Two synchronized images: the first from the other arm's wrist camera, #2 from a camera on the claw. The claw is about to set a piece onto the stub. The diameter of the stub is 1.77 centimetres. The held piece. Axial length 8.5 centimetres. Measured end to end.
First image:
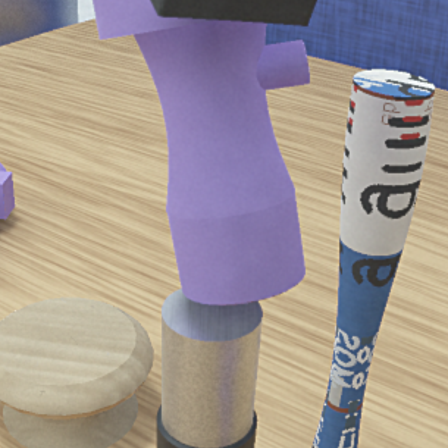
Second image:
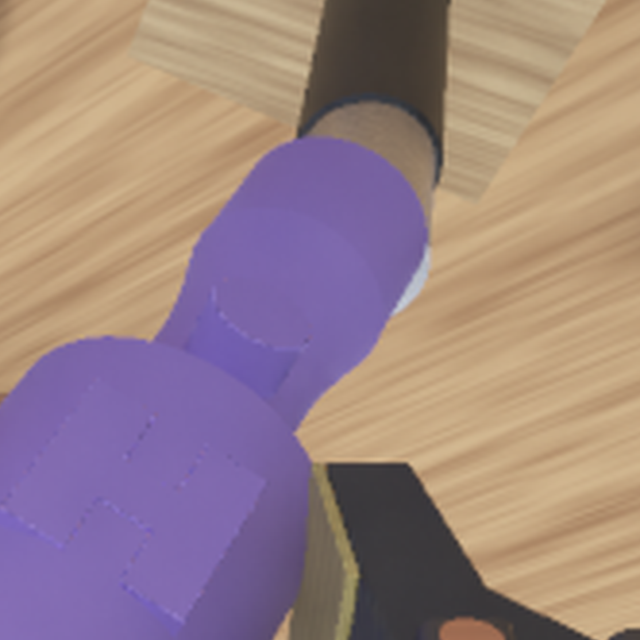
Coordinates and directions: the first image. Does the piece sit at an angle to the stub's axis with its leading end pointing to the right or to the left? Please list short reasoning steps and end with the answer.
Leading end at [243, 280]
30 mm back along its center line: [216, 114]
If it were straight, that would be at [253, 122]
The difference has a component of 38.1 px to the left
At about 6.12 px/mm, that's 38.1 / 6.12 = 6.2 mm
Its rear end leans asin(6.2 / 30) = 12° that way, so its leading end points to the right
Answer: right
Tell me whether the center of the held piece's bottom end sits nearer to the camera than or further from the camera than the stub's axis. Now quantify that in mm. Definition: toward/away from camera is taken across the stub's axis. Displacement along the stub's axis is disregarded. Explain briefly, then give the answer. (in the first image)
The first image: leading end at [243, 280], stub at [212, 310]
The second image: leading end at [333, 221], stub at [353, 261]
Let g be the gap along the axis, d the offset away from the first image's camera, and s the offset to the right in the first image
s ≈ 5.2 mm
In the first image it looks 5.6 mm out along the axis: 0.82 g + 0.58 d - 0.01 s = 5.6
In the second image it looks -2.8 mm across the axis (right is positive): -0.93 d + 0.38 s = -2.8
Solving: g = 3.3 mm, d = 5.1 mm
Answer: further, 5.1 mm
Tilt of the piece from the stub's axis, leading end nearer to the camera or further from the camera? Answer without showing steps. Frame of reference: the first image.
nearer
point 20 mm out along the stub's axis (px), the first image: [216, 209]
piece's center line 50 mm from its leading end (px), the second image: [145, 504]
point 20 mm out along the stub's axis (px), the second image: [341, 352]
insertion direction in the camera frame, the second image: [0.24, -0.63, 0.74]
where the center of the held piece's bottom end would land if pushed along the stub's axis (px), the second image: [335, 208]
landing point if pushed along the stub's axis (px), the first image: [242, 296]
